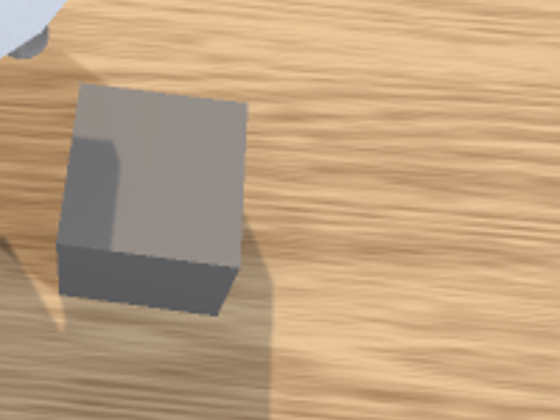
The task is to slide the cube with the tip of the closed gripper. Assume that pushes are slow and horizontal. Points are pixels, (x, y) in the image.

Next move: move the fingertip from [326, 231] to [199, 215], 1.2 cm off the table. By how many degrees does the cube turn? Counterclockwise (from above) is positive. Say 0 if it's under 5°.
0
